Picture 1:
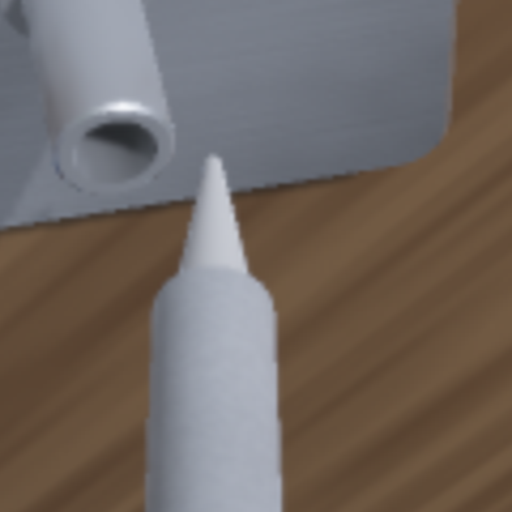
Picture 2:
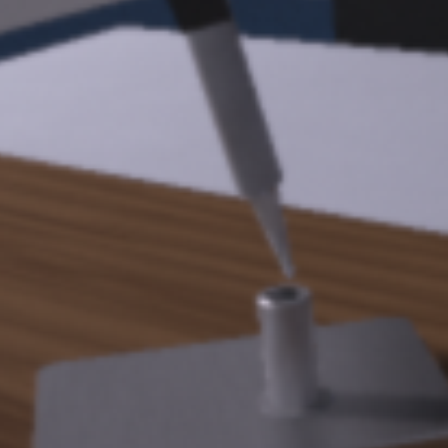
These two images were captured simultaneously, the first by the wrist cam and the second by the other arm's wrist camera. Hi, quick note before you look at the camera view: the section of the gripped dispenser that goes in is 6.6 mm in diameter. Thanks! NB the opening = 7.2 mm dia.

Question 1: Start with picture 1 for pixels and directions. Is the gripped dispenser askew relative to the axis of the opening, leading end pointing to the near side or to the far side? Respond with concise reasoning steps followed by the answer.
Leading end at (213, 162)
30 mm back along its center line: (213, 379)
If it were straight, that would be at (285, 433)
The difference has a component of 57.5 px to the near side
At about 8.26 px/mm, that's 57.5 / 8.26 = 7.0 mm
Its rear end leans asin(7.0 / 30) = 13° that way, so its leading end points to the far side
=> far side

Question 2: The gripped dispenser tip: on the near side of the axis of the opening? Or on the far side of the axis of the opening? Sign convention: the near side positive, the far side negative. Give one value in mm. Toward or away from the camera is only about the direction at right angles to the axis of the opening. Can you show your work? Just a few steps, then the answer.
Picture 1: leading end at (213, 162), opening at (115, 152)
Picture 2: leading end at (291, 276), opening at (284, 294)
Let g be the gap along the axis, d the offset away from picture 1's camera, and s the offset to the right in picture 1
s ≈ 7.9 mm
In picture 1 it looks 2.6 mm out along the axis: 0.7 g + 0.71 d - 0.02 s = 2.6
In picture 2 it looks 1.7 mm across the axis (right is positive): 0.97 d - 0.23 s = 1.7
Solving: g = 0.3 mm, d = 3.6 mm
=> -3.6

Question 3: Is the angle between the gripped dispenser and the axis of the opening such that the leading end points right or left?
right
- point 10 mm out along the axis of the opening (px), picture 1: (133, 237)
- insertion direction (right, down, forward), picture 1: [-0.18, -0.72, 0.67]
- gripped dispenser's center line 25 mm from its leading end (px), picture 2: (255, 169)
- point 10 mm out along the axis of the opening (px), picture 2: (279, 245)
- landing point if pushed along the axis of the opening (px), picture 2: (291, 277)
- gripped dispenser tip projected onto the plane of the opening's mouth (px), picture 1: (212, 160)

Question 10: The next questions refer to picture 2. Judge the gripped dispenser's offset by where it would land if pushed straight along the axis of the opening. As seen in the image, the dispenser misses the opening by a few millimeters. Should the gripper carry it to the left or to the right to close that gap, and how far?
To the left, 1.7 mm

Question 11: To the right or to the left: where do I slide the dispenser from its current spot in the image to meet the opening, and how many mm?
To the left, 1.7 mm
